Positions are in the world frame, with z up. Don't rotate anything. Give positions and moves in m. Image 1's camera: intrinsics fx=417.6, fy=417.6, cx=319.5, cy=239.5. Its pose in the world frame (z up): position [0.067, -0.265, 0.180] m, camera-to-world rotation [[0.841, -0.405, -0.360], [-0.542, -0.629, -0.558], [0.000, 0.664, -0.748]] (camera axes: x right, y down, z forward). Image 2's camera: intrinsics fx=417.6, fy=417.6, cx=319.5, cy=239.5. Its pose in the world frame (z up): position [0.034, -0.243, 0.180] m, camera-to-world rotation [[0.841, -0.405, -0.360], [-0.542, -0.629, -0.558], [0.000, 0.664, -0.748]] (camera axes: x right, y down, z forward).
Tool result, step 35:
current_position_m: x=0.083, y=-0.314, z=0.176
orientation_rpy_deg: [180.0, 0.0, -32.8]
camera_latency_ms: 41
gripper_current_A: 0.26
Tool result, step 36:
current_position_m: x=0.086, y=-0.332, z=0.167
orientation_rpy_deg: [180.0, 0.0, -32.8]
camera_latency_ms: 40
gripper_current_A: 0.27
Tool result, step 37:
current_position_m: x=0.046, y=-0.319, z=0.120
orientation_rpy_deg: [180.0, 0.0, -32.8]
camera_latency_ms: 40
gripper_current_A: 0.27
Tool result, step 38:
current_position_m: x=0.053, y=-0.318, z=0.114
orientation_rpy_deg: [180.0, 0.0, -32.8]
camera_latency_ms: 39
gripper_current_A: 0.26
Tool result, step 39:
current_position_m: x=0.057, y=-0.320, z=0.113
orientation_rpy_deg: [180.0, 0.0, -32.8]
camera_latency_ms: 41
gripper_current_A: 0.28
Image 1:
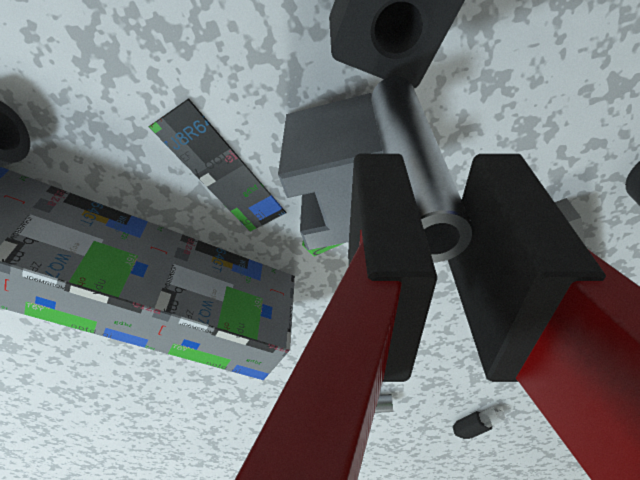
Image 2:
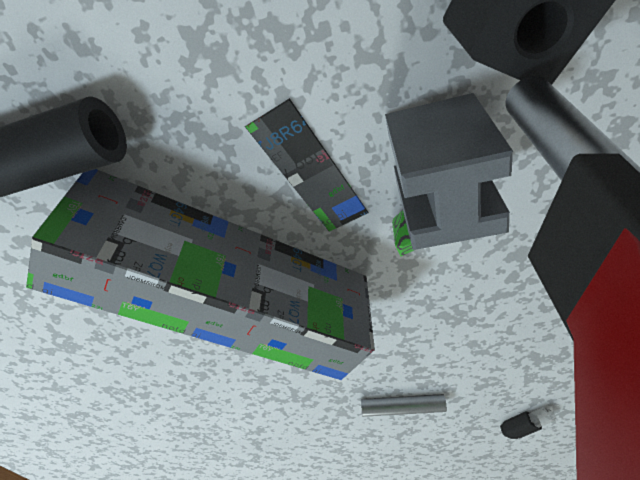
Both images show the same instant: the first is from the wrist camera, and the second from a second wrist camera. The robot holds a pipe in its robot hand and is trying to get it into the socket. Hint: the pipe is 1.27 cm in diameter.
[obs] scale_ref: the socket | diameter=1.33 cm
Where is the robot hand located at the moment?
x=0.057, y=-0.320, z=0.113
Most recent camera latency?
41 ms
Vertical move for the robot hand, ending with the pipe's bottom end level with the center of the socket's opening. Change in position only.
x=0.000, y=0.000, z=-0.004
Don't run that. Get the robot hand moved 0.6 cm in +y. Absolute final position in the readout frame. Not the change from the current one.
x=0.057, y=-0.314, z=0.113
